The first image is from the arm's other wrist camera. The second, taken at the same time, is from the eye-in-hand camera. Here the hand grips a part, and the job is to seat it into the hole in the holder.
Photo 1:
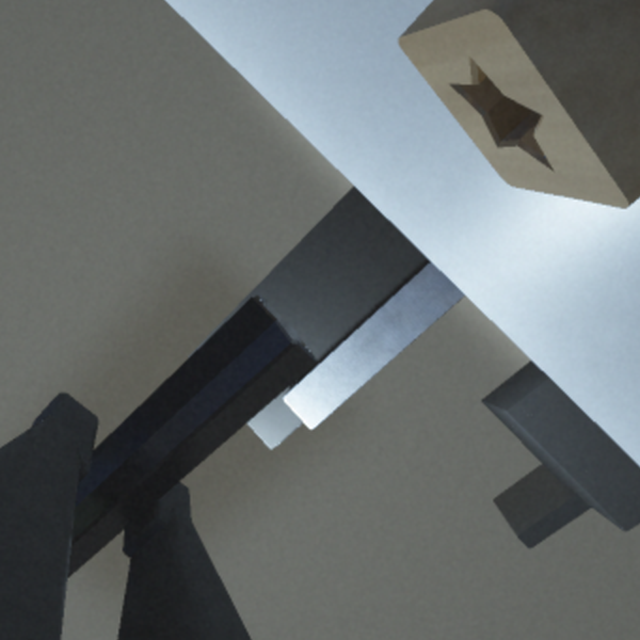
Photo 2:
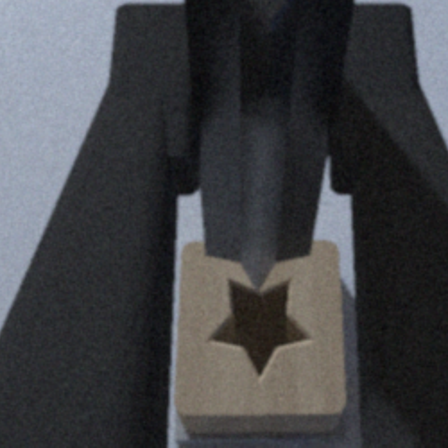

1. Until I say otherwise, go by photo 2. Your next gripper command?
Shift the part 2 mm down in the image. Then guide it straight in.
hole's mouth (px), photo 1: (501, 116)
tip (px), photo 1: (284, 323)
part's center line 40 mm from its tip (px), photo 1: (102, 491)
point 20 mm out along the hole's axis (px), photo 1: (370, 244)
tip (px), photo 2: (257, 240)
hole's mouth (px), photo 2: (260, 323)
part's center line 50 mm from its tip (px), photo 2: (267, 32)
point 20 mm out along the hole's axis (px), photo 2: (259, 286)
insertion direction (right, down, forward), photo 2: [-0.02, 0.54, 0.84]
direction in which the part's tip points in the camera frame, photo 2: [-0.04, 0.57, 0.82]
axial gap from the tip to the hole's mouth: 35 mm
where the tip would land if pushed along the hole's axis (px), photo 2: (259, 313)
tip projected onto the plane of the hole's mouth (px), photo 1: (495, 117)
